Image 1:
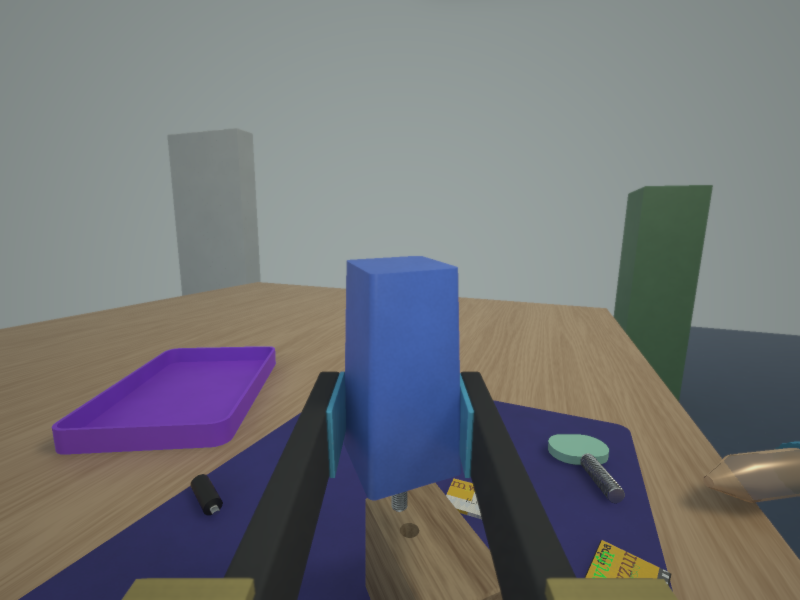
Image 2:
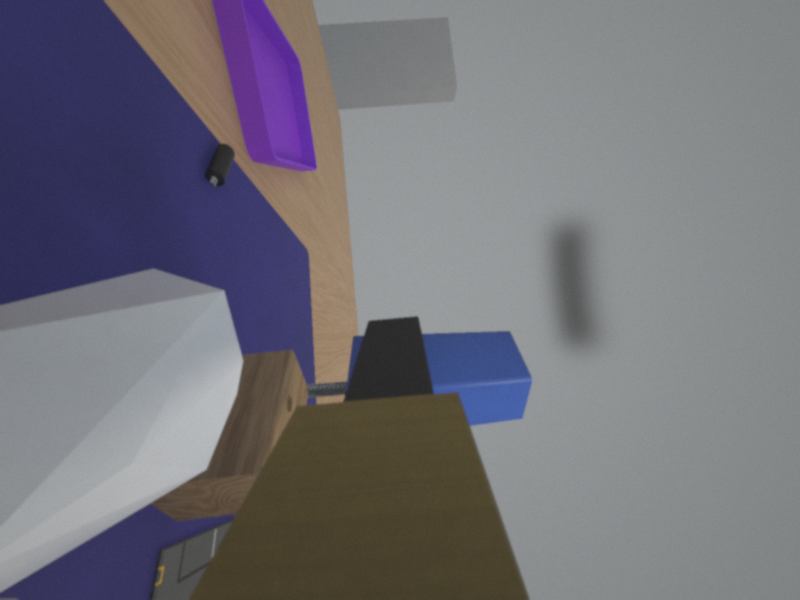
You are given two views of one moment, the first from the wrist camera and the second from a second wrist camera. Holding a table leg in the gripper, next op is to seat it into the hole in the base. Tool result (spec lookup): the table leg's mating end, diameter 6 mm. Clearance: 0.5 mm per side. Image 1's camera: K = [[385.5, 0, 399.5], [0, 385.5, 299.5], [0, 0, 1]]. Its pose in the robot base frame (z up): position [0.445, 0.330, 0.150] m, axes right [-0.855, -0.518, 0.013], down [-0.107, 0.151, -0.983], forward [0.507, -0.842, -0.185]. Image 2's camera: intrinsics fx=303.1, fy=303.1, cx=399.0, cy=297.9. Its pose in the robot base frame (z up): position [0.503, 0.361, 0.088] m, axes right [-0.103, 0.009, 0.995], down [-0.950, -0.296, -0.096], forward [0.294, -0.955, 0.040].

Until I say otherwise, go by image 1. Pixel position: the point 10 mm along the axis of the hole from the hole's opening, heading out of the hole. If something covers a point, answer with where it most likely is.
[410, 505]
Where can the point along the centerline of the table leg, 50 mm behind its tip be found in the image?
[399, 378]
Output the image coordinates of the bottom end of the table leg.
[399, 505]
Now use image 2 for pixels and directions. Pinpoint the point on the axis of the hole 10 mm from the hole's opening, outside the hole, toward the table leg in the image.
[313, 400]
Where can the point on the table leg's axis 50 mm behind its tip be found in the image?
[425, 381]
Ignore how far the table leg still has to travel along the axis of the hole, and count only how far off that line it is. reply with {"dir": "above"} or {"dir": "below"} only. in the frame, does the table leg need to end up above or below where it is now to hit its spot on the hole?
{"dir": "below"}
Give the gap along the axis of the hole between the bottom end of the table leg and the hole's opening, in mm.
8.2 mm
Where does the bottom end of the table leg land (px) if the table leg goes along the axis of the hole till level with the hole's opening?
[289, 393]
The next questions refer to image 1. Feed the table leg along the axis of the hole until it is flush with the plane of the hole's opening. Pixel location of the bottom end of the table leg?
[399, 525]
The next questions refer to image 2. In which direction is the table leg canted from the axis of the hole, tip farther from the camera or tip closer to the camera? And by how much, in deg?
Farther, 4°
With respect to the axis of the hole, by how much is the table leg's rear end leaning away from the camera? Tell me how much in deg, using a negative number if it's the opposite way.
-4
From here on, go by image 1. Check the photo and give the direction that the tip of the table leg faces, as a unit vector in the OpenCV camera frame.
[0.00, 0.97, 0.25]
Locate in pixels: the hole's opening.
[409, 530]
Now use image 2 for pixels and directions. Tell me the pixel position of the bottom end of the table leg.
[308, 391]
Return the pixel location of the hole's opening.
[289, 403]
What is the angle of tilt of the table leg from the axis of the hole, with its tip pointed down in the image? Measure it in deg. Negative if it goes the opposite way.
-1
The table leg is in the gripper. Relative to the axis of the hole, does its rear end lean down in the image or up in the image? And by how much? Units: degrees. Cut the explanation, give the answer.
Down, 1°
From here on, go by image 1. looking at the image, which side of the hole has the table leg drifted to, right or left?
left
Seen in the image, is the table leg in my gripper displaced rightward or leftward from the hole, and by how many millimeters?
Leftward, 3.8 mm
